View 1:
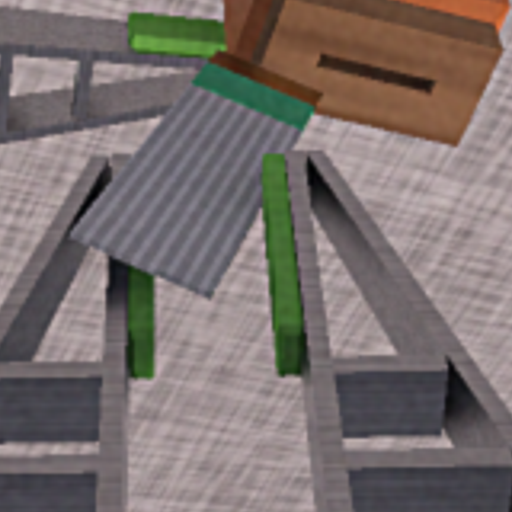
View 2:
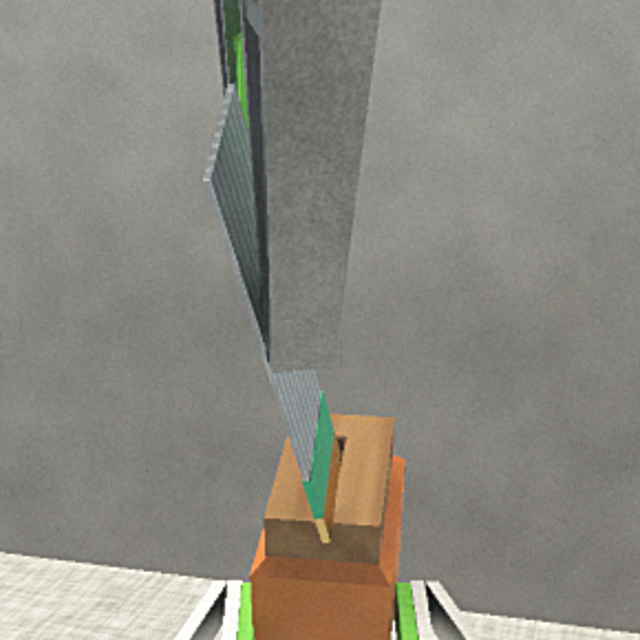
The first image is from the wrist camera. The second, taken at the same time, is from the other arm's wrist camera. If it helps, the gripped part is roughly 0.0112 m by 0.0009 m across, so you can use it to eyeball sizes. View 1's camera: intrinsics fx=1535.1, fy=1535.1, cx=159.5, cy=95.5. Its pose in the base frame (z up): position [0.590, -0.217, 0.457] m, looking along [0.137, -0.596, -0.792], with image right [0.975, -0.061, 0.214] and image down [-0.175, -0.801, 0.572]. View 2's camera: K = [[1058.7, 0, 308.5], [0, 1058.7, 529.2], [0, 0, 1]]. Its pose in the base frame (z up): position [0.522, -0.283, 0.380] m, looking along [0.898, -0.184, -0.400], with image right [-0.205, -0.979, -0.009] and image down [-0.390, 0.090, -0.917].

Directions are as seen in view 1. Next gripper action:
Swing the gripped part's back end 13° right and 17° away from the camera, pivoting on its tip. Shift the gripped part 10.2 mm right and 4.0 mm away from the camera. Then guide it straight in.
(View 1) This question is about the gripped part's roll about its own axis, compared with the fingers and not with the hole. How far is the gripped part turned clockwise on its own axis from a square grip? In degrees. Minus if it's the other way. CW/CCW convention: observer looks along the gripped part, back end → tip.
+20
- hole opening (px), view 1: (374, 75)
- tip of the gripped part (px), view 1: (268, 74)
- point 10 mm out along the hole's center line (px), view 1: (387, 133)
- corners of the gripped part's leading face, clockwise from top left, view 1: (217, 48), (323, 93), (320, 100), (214, 56)
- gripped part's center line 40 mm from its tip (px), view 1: (153, 246)
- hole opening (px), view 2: (333, 464)
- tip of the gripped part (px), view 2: (331, 497)
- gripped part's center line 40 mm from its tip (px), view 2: (231, 168)
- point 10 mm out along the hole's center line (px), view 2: (334, 385)
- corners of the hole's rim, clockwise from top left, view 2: (333, 436), (345, 437), (334, 493), (320, 492)
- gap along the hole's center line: 3.0 mm
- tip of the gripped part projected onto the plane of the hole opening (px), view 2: (331, 521)
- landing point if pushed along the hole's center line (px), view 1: (267, 58)
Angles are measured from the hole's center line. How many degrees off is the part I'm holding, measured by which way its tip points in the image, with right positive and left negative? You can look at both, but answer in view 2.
11°
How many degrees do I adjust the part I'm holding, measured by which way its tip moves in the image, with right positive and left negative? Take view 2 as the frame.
-11°
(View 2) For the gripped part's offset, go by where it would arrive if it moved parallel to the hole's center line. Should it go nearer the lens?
No
